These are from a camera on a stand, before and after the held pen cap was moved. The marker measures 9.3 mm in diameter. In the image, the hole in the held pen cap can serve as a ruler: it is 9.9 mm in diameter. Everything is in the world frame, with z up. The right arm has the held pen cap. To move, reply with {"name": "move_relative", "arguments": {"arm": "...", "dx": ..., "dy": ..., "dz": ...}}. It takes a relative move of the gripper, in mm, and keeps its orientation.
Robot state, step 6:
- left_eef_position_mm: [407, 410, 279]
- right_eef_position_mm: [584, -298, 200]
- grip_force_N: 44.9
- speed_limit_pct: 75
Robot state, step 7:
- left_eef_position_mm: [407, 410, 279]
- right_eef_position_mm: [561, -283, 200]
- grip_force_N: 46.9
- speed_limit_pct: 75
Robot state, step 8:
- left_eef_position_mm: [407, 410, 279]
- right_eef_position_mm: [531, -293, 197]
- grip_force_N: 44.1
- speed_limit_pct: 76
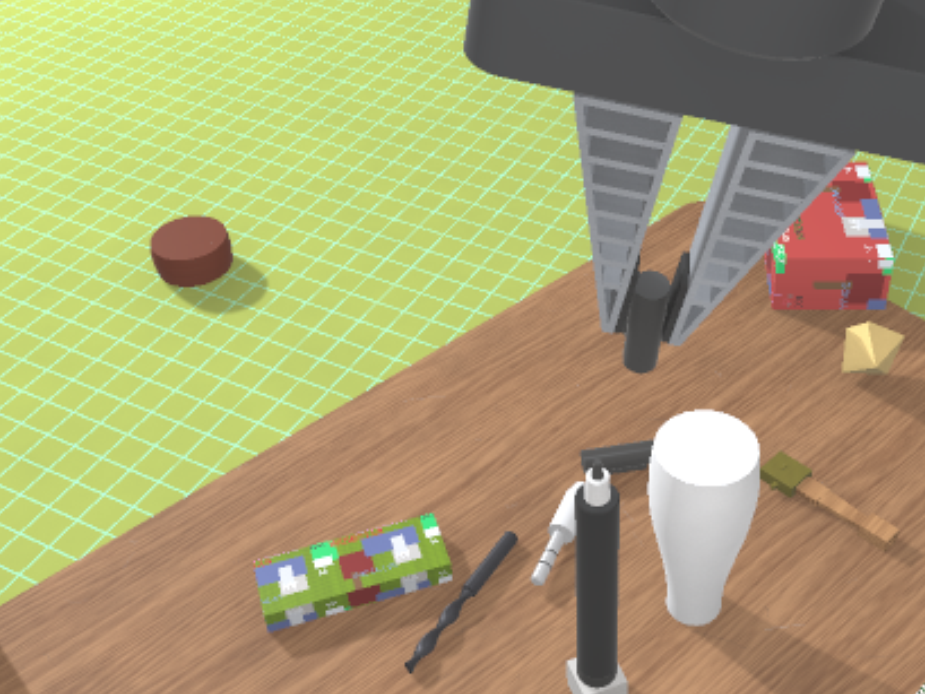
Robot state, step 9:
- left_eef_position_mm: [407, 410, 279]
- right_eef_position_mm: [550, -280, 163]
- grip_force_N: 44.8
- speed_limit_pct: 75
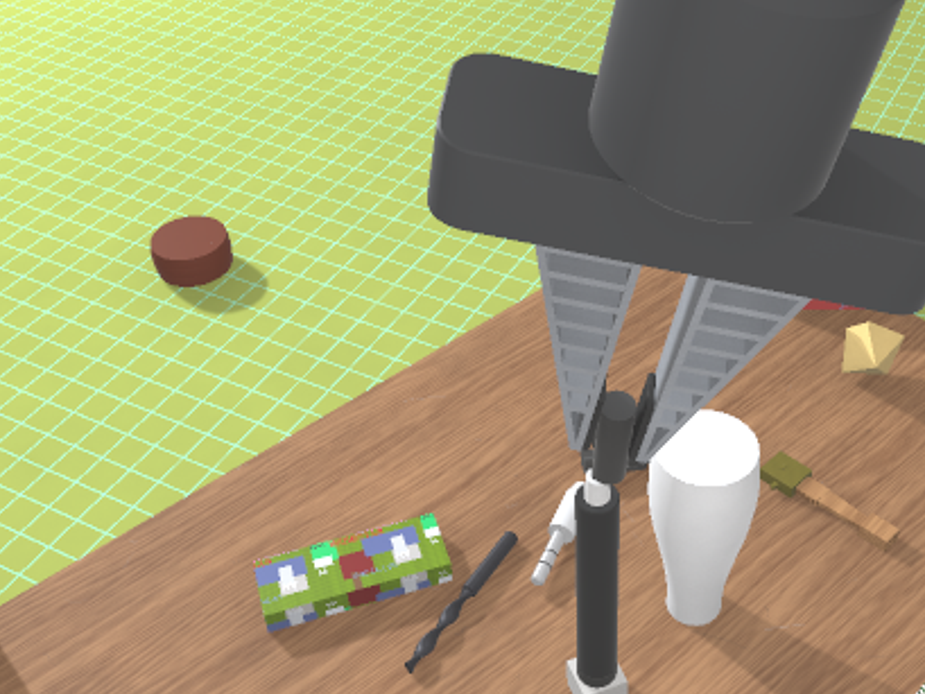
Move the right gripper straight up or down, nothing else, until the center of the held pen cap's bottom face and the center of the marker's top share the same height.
{"name": "move_relative", "arguments": {"arm": "right", "dx": 0, "dy": 0, "dz": -1}}
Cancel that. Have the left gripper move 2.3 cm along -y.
{"name": "move_relative", "arguments": {"arm": "left", "dx": 0, "dy": -23, "dz": 0}}
